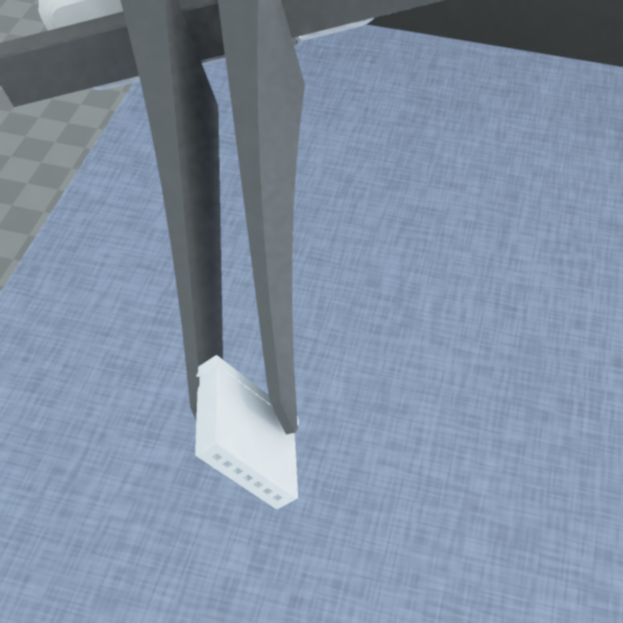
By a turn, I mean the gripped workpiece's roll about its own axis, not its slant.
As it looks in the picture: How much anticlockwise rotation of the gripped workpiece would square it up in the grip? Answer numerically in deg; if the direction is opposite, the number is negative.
-26

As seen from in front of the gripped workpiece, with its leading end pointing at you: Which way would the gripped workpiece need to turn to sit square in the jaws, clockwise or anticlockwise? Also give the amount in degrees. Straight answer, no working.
clockwise, 26°

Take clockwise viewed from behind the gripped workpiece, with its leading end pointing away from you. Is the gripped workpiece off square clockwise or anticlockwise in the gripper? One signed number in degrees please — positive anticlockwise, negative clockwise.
-26
